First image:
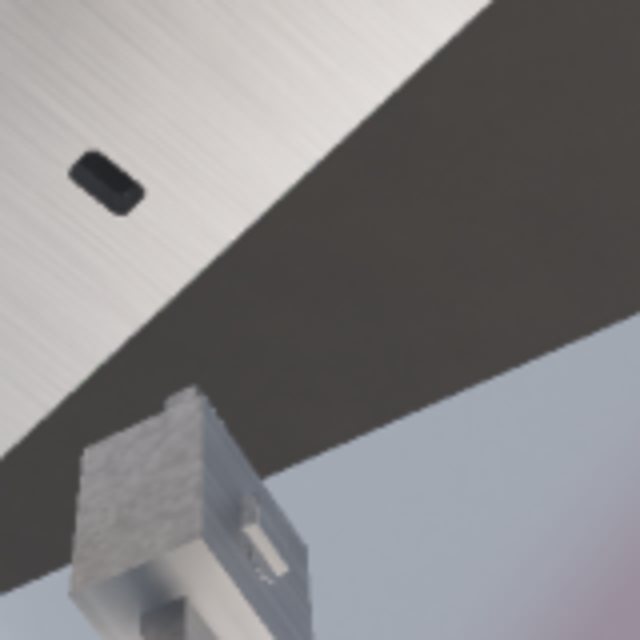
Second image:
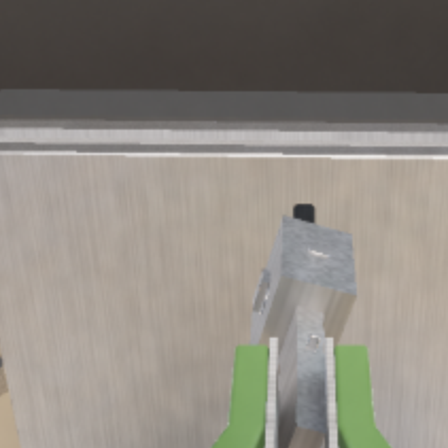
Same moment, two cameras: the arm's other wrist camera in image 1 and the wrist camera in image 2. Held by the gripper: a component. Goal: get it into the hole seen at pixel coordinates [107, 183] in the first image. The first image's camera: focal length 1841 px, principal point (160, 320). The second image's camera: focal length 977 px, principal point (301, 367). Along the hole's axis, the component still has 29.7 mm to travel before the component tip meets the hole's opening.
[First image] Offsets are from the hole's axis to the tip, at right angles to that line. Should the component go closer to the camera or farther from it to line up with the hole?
Closer

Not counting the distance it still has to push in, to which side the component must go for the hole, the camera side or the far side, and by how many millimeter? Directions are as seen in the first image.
To the camera side, 8.1 mm.

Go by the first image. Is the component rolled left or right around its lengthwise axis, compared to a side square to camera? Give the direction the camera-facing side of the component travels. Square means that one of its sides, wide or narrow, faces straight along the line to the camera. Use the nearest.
left

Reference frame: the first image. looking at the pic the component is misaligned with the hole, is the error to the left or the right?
to the right

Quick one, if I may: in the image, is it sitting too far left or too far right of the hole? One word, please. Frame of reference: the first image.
right

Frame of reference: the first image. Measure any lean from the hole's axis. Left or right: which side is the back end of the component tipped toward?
Left

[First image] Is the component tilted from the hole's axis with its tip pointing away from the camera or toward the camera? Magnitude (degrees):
0 deg

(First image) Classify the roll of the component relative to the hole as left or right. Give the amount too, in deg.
right, 17 deg

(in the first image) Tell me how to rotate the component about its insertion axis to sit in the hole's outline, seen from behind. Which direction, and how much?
Counterclockwise, 17 degrees

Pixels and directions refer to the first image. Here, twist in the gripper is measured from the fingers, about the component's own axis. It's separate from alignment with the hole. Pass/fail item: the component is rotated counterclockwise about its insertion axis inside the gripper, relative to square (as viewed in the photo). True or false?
False

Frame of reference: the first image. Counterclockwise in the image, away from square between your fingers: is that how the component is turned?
No
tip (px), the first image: (198, 411)
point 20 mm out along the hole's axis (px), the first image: (104, 281)
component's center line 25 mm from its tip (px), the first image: (196, 590)
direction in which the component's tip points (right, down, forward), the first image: [0.02, -0.53, 0.85]
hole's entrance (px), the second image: (304, 221)
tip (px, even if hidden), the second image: (300, 235)
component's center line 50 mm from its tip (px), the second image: (300, 411)
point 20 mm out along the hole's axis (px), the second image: (301, 268)
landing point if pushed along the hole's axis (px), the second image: (304, 167)
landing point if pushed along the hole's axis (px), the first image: (190, 251)

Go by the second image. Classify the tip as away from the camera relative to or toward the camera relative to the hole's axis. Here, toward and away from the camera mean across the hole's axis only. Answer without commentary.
toward
